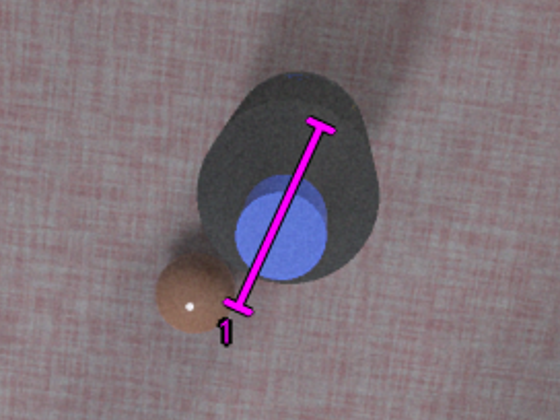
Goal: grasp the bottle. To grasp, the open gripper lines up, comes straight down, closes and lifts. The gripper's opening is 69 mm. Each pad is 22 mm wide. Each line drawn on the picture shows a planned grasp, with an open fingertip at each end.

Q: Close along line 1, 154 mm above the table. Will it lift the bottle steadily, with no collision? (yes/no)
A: yes
